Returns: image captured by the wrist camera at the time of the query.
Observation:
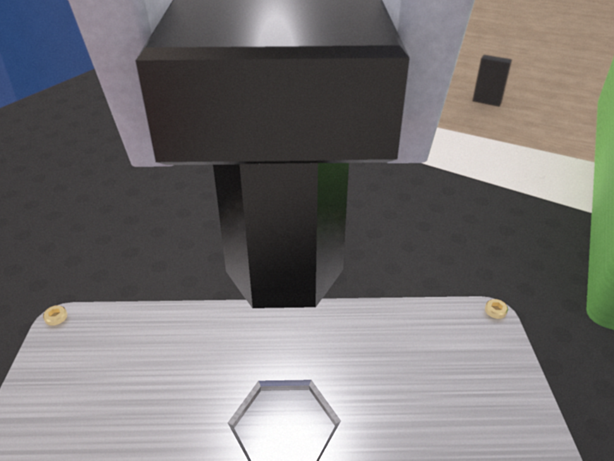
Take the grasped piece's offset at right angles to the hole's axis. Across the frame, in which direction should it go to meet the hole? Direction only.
left
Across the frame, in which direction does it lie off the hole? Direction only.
right
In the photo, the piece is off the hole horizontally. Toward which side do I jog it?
The left side
